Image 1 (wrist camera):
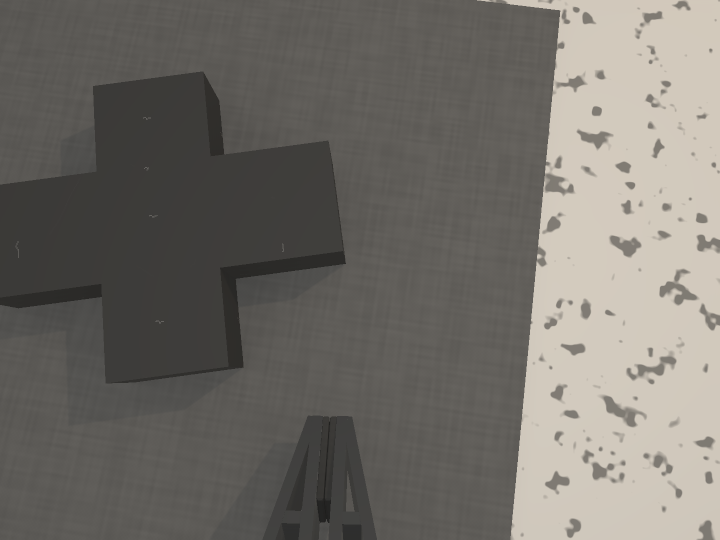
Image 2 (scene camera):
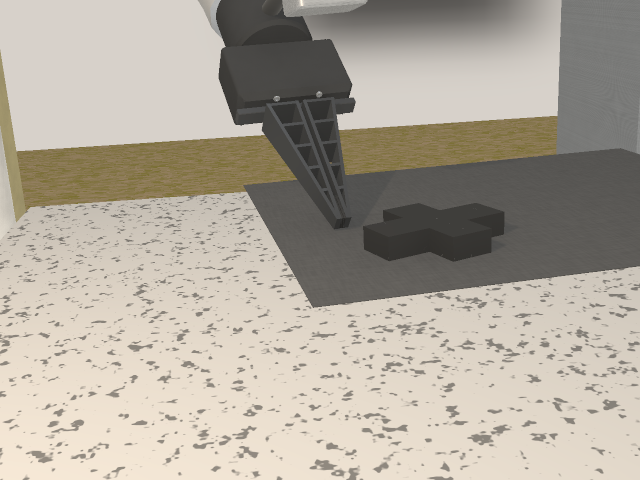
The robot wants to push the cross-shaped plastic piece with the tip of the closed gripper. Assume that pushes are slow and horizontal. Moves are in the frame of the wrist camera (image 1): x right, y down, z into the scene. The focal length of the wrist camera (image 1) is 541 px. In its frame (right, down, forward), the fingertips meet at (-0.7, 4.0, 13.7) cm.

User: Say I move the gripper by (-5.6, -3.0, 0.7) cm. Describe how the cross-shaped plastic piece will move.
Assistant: It slides, and turns clockwise by about 35° (seen from above).
